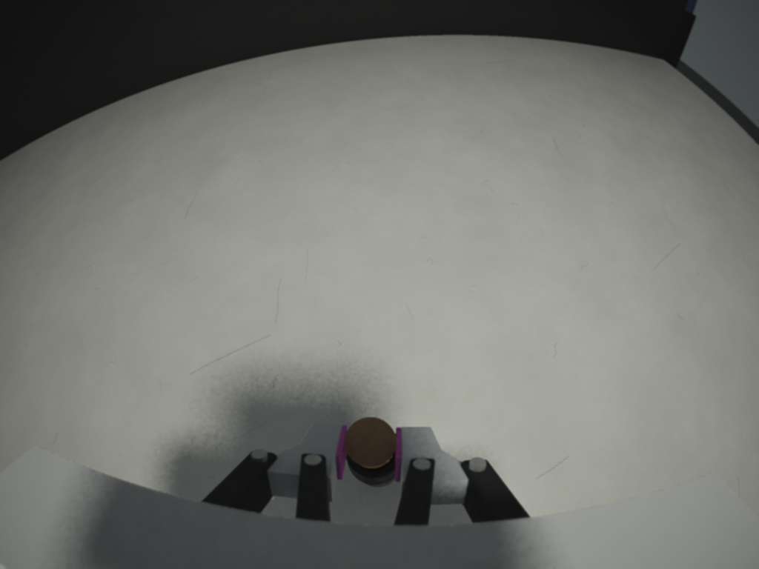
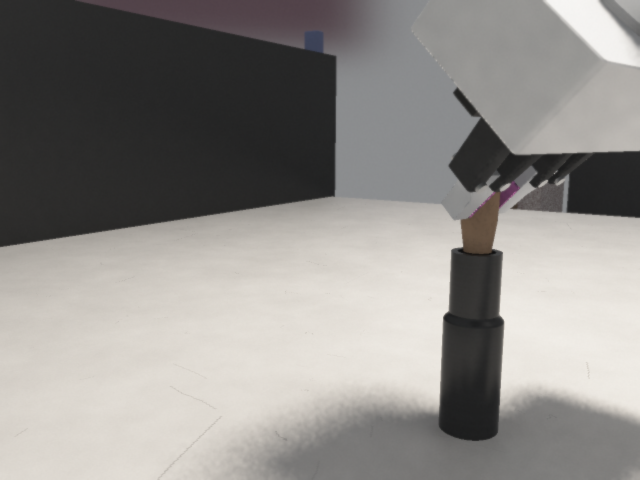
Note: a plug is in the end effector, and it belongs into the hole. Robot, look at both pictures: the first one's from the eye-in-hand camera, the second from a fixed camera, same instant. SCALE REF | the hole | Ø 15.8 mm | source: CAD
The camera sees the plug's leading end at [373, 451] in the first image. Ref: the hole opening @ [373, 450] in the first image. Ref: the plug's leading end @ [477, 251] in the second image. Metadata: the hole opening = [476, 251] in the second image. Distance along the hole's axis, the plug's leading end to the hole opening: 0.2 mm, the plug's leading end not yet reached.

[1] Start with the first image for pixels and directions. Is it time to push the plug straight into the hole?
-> Yes. It's lined up and straight, so push it straight in.
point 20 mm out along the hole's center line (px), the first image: [371, 443]
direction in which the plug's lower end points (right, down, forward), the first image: [0.02, 0.54, 0.84]
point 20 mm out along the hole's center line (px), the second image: [479, 203]
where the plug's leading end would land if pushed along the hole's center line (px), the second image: [477, 251]
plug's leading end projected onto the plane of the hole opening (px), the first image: [373, 451]
